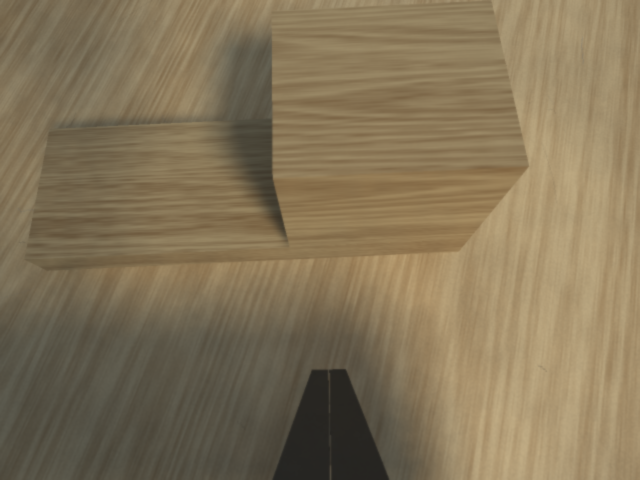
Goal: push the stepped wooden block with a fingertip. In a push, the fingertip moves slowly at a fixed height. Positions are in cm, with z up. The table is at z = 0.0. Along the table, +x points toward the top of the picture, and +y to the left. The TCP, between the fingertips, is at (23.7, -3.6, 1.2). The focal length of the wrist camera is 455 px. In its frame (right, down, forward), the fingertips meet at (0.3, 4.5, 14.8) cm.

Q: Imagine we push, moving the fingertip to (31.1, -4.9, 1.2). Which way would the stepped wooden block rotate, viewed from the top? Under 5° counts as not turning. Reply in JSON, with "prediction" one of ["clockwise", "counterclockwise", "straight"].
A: {"prediction": "counterclockwise"}
